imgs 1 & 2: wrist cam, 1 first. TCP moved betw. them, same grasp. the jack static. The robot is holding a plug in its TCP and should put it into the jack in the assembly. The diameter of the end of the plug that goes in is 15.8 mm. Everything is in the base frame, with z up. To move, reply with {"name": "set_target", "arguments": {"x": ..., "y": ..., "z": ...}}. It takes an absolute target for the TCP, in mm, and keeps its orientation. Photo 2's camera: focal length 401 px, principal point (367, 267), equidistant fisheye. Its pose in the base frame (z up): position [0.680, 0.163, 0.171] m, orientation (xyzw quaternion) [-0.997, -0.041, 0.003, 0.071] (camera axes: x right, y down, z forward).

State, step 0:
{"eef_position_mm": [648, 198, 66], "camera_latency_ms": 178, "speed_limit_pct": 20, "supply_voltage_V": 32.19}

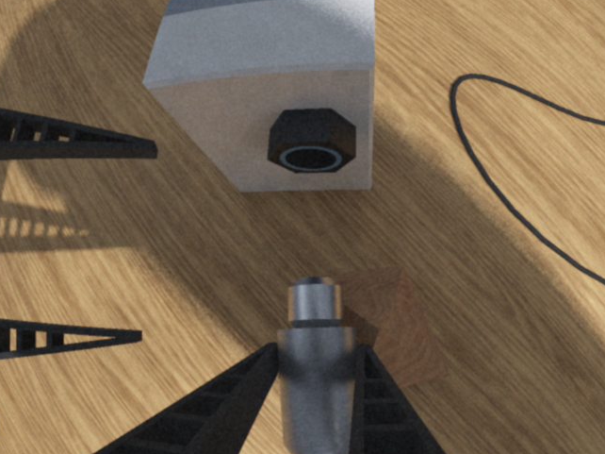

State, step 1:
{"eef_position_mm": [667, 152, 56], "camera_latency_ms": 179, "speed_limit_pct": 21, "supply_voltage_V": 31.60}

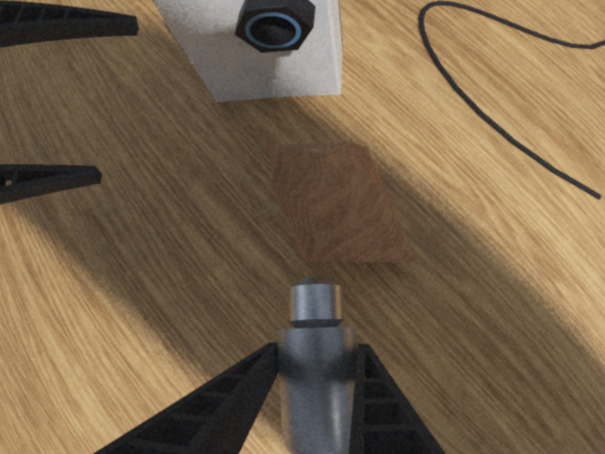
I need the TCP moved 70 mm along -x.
{"name": "set_target", "arguments": {"x": 597, "y": 152, "z": 56}}
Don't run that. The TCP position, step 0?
[648, 198, 66]
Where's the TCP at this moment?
[667, 152, 56]
